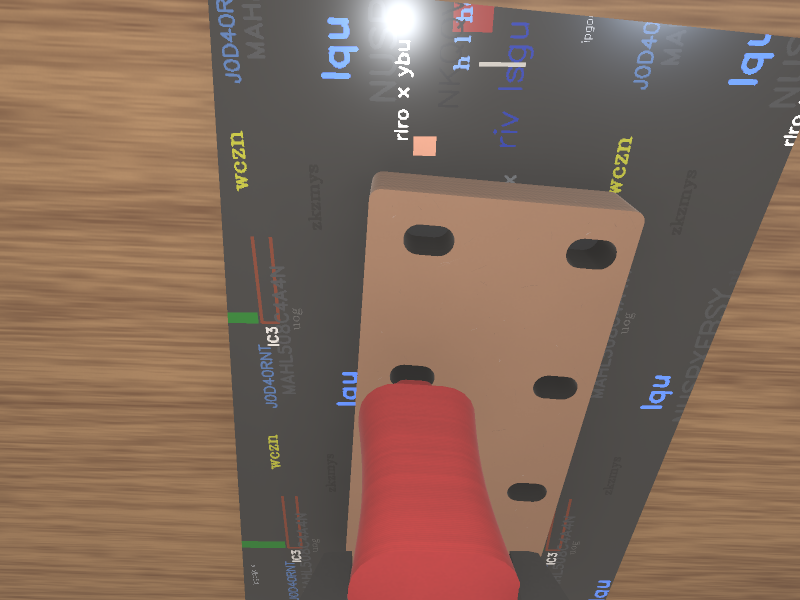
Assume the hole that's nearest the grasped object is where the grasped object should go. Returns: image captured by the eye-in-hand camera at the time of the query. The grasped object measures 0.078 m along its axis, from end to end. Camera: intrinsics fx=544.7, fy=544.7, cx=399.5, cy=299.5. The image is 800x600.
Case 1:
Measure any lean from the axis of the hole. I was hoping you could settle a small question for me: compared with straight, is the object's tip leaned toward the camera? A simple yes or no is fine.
No

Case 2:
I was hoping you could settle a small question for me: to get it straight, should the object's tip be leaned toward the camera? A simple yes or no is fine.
Yes

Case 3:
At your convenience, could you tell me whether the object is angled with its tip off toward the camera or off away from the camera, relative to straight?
Away

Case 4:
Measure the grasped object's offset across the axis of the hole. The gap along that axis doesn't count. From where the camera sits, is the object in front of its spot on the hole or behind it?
in front

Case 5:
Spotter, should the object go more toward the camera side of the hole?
No

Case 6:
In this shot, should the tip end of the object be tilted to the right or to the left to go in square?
It should be tilted to the right.

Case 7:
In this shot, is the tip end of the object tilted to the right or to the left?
It's tilted to the left.

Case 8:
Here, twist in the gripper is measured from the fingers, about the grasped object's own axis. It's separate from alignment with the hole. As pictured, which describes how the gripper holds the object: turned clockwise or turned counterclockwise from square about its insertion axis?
It's held turned clockwise from square.
